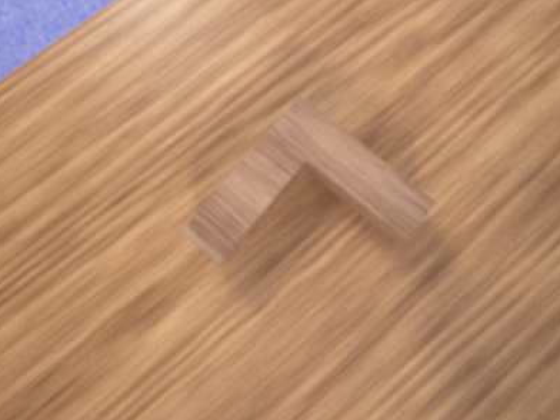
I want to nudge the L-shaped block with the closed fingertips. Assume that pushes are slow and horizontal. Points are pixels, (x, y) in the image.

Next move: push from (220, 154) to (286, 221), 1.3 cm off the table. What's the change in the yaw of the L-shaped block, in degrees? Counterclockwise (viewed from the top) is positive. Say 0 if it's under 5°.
35
